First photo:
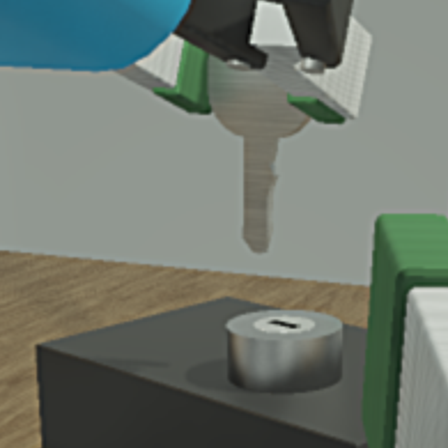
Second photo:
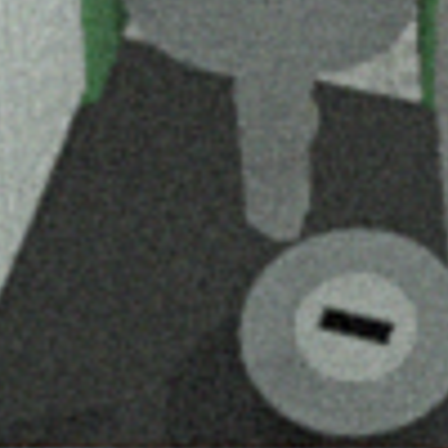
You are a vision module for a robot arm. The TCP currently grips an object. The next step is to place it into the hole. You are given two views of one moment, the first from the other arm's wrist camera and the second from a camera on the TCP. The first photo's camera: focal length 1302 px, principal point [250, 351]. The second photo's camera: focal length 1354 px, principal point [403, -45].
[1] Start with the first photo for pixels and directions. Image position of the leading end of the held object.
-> [260, 252]
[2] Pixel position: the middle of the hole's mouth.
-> [284, 324]
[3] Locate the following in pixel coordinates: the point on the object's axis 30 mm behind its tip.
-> [262, 117]
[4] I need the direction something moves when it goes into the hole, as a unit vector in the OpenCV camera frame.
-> [0.02, 0.96, 0.28]
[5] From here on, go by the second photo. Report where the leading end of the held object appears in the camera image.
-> [286, 230]
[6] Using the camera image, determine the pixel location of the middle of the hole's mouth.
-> [355, 325]
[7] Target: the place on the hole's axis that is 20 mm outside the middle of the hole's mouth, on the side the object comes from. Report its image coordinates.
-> [353, 222]
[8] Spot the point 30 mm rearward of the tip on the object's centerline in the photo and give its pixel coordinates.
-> [274, 29]
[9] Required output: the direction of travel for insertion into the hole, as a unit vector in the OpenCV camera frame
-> [-0.01, 0.72, 0.69]
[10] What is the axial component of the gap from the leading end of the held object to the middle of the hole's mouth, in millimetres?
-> 15.3 mm
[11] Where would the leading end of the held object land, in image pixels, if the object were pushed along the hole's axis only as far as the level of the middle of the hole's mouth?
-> [292, 307]
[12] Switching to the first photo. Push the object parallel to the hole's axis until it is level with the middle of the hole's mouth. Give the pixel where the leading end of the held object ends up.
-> [261, 318]
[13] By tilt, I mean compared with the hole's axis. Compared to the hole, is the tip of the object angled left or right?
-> Left.
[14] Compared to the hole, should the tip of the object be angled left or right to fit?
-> Right.
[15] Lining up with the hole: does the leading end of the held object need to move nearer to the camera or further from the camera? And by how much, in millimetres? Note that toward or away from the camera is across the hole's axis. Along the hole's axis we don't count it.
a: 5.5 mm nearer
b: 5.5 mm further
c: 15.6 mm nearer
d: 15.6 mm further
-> a
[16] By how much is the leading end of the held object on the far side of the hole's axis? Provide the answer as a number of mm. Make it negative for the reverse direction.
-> +5.5
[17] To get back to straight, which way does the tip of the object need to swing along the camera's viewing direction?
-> Away from the camera
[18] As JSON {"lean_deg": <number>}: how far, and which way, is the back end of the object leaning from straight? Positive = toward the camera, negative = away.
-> {"lean_deg": -1.8}
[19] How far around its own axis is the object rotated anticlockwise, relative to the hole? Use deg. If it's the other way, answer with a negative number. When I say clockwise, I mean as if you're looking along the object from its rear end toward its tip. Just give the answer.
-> +16.0
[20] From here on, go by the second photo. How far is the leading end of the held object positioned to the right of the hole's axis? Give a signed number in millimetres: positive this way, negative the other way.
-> -7.0
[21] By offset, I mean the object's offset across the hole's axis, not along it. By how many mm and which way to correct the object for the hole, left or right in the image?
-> 7.0 mm right
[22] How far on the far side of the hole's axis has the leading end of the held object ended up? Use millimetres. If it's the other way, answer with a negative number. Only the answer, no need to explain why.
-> +2.9
